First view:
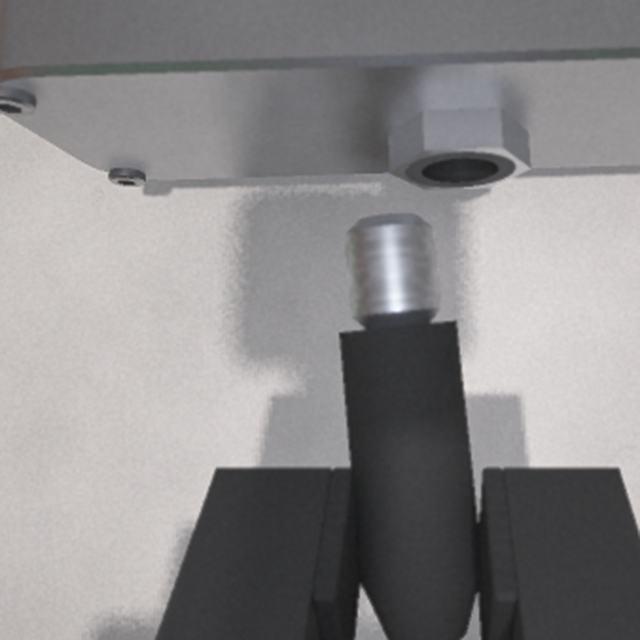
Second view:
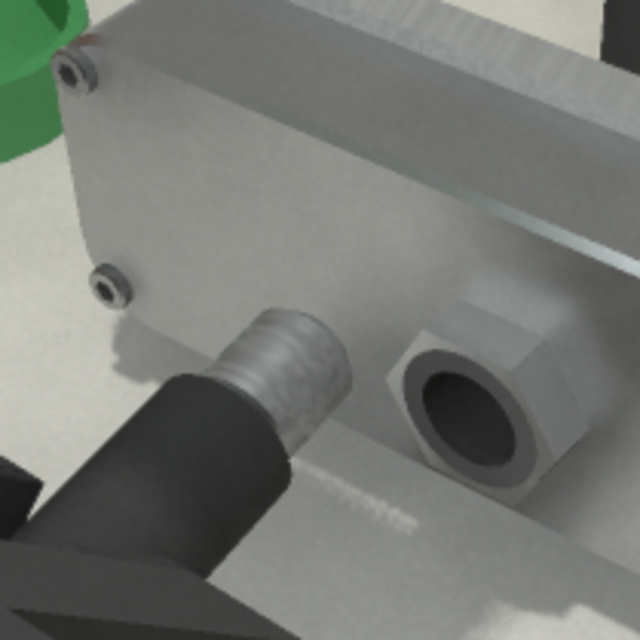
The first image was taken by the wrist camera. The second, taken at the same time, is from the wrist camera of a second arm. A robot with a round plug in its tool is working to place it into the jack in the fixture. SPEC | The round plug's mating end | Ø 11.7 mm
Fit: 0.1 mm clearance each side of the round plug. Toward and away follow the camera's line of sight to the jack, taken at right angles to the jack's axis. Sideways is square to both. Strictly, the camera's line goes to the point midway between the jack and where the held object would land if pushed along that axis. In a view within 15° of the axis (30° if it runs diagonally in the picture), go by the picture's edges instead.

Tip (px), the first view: (387, 219)
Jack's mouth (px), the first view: (460, 171)
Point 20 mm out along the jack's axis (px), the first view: (466, 299)
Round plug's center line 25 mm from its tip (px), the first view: (406, 413)
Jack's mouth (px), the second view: (468, 419)
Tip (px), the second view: (313, 344)
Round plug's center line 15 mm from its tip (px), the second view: (219, 443)
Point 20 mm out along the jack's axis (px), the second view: (344, 537)
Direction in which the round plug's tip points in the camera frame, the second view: [0.50, -0.58, 0.65]
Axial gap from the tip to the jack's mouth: 10.6 mm
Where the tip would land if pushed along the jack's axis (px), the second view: (381, 287)
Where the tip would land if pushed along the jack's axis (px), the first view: (386, 143)
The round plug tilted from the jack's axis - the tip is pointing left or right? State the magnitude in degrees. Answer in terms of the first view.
4 degrees left
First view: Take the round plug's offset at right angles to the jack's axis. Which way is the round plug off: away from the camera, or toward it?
toward
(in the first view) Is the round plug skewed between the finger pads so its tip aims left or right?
Left
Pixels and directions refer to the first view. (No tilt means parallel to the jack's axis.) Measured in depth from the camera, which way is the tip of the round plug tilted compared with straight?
Toward the camera
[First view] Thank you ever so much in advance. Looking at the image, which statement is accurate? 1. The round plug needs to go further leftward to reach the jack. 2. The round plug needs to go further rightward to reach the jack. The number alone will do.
2
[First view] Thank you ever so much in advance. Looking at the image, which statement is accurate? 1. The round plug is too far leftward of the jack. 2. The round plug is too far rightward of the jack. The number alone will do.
1
